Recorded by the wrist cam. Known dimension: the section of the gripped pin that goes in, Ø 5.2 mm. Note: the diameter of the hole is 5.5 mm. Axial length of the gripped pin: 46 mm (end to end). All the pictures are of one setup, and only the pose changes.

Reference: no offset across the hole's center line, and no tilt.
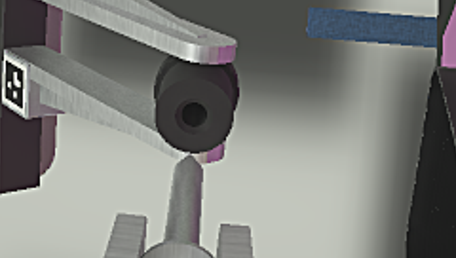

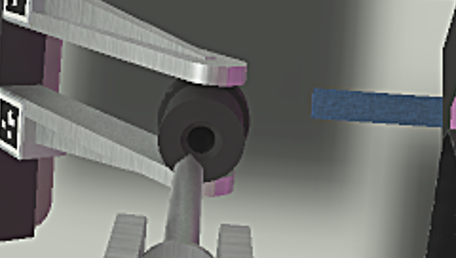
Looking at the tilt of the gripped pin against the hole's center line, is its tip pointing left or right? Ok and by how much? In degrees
left, 0.3 deg
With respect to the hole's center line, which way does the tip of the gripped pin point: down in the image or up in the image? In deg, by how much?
up, 6.0 deg
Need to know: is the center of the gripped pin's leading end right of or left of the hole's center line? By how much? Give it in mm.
left, 1.9 mm
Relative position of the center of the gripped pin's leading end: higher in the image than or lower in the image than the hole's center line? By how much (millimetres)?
lower, 1.1 mm
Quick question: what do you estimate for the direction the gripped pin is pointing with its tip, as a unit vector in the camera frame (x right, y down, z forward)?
[0.02, -0.19, 0.98]
